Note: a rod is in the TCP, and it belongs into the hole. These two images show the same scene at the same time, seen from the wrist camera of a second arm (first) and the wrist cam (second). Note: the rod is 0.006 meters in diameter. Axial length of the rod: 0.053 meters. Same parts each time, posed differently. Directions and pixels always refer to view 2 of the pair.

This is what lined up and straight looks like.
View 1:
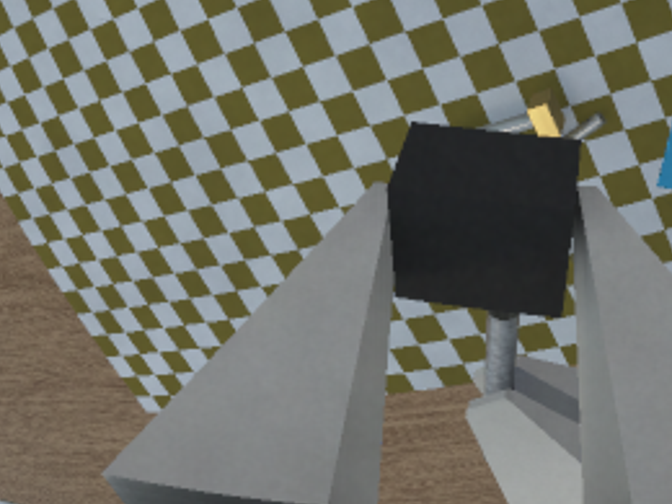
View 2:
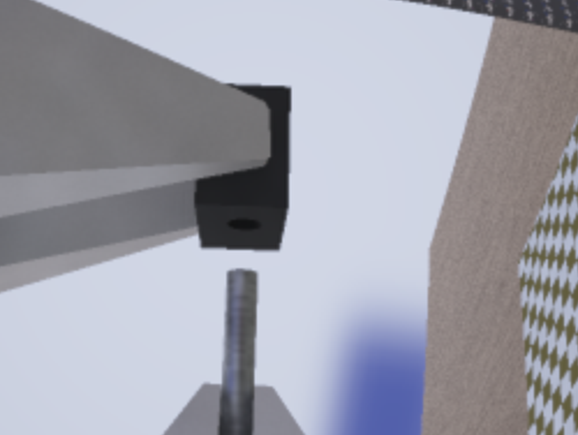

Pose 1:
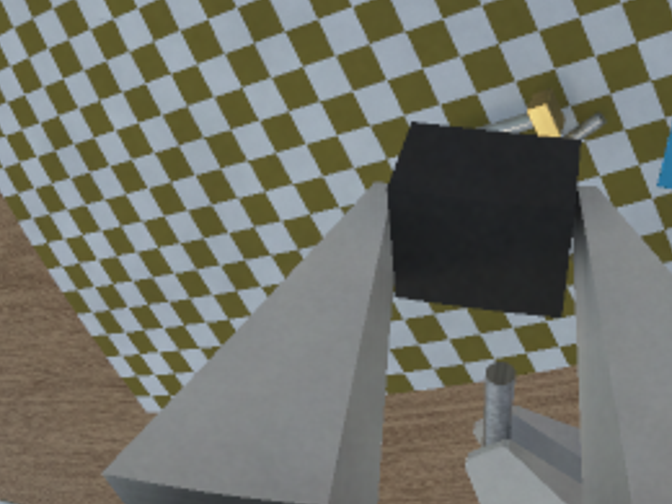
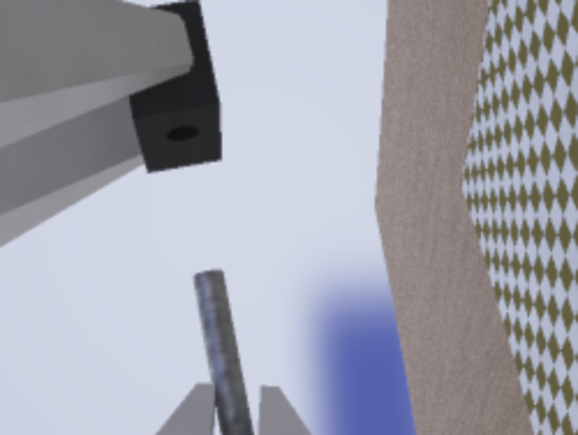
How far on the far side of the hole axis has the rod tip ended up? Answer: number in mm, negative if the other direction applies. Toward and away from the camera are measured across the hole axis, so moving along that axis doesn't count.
0
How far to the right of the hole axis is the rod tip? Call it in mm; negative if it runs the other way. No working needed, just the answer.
0
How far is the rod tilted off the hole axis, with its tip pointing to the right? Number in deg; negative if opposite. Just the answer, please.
1
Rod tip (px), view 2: [208, 274]

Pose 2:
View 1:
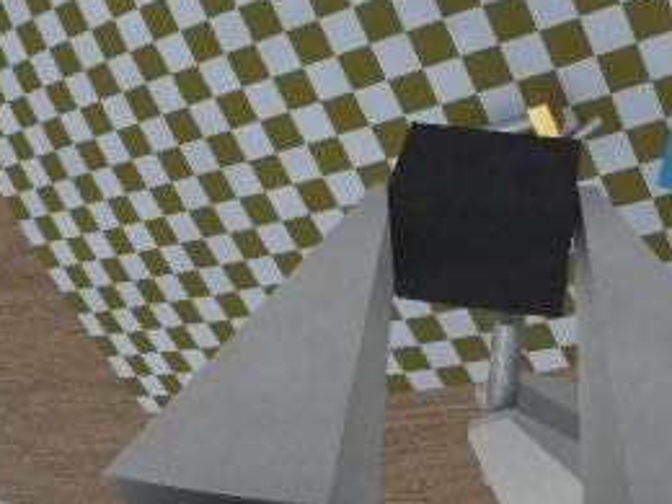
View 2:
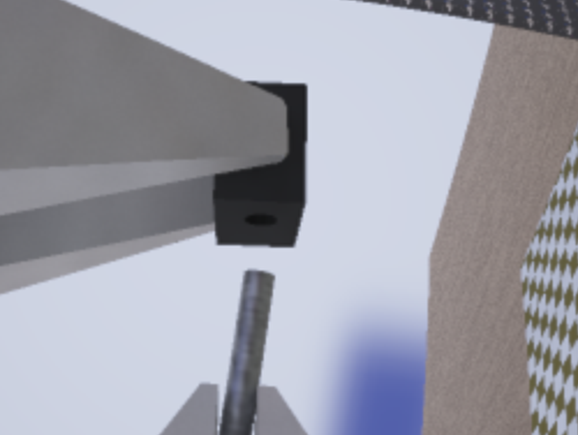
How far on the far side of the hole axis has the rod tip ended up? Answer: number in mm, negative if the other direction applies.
-1
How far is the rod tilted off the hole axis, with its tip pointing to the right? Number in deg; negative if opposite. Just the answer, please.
6
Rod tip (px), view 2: [259, 274]

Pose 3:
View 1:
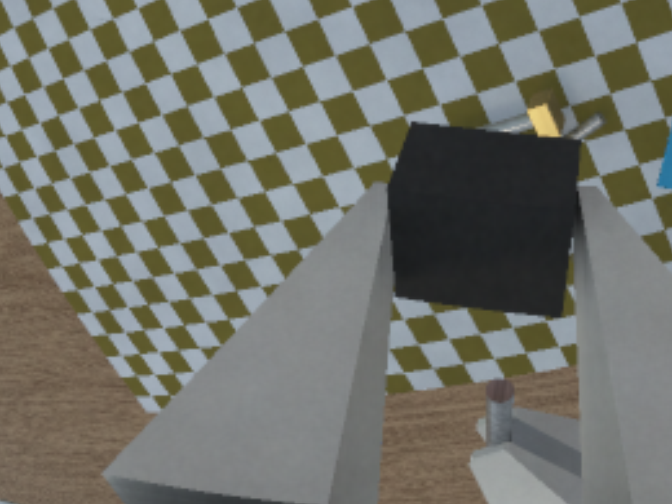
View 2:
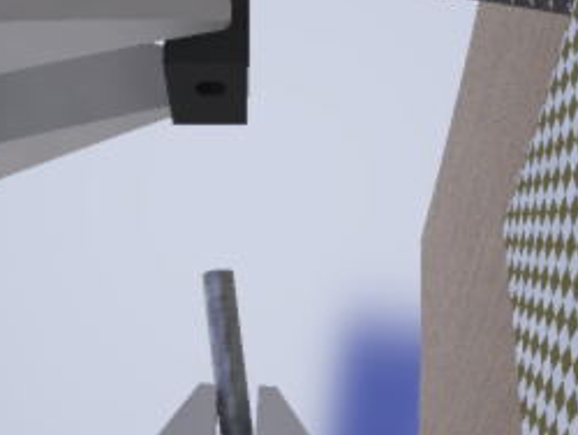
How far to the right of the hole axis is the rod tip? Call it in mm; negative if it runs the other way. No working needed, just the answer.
2
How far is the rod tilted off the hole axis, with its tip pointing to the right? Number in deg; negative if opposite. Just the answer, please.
-7
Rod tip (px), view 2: [217, 273]

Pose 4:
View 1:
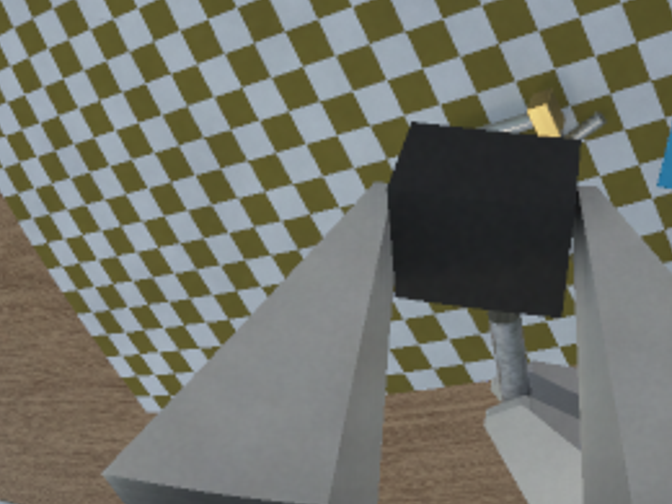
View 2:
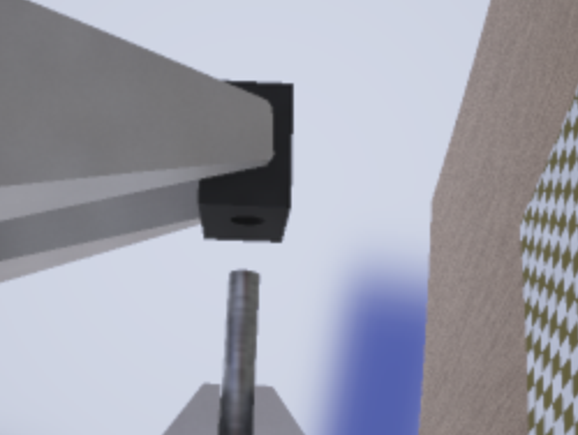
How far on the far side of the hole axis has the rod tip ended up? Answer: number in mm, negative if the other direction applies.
0
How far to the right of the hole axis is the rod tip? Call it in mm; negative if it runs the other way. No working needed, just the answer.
0
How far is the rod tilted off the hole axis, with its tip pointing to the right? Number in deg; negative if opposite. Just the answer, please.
1
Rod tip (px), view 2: [244, 274]
